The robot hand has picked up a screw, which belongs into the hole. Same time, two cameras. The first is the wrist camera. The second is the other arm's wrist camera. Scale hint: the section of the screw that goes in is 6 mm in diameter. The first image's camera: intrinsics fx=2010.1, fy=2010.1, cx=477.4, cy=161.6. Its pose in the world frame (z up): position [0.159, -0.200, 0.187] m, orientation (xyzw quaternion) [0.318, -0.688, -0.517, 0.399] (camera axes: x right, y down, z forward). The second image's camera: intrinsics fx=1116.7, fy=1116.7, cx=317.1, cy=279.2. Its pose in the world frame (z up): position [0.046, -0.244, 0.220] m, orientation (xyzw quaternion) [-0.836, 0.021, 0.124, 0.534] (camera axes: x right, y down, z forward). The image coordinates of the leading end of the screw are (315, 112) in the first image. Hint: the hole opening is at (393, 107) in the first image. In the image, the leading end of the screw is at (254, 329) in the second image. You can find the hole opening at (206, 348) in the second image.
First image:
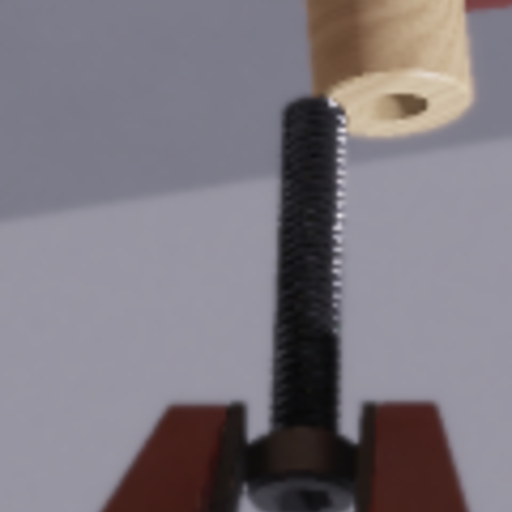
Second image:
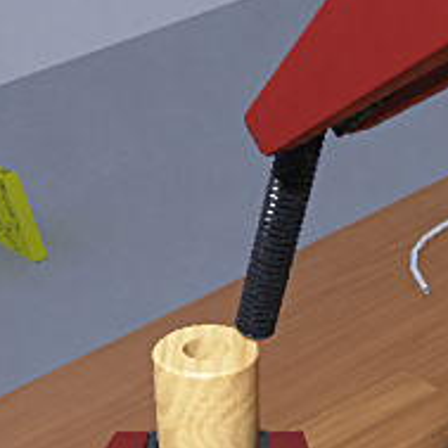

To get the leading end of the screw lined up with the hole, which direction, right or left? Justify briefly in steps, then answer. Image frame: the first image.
Tip at (315, 112), hole at (393, 107)
Gap along the axis ≈ 1.0 mm
Pushed straight in, it lands at (314, 102)
Its miss has a component of 78.5 px left
Scale that way ≈ 10.96 px/mm
Offset = 78.5 / 10.96 = 7.2 mm
So: Right

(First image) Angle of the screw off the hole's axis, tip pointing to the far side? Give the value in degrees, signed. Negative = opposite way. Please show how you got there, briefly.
If it were straight, the screw would be seen about 67° from end-on
It's seen about 55° from end-on
Its tail end leans 67 - 55 = 12° to the near side, so its tip points to the far side
So: +12

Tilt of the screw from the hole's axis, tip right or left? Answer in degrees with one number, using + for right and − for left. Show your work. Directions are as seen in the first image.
Tip at (315, 112)
30 mm back along its center line: (305, 411)
If it were straight, that would be at (339, 436)
The difference has a component of 29.8 px left
At about 11.98 px/mm, that's 29.8 / 11.98 = 2.5 mm
Its tail end leans asin(2.5 / 30) = 5° that way, so its tip points right
So: +5
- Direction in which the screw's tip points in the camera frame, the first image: [-0.02, -0.83, 0.55]
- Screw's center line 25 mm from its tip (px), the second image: (293, 172)
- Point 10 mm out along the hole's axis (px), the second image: (203, 283)
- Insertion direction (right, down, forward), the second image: [-0.01, 0.90, 0.43]
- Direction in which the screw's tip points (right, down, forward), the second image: [-0.23, 0.84, 0.48]
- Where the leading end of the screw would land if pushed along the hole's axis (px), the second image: (254, 335)

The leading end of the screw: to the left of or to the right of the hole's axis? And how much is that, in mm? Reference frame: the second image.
Right, 6.8 mm
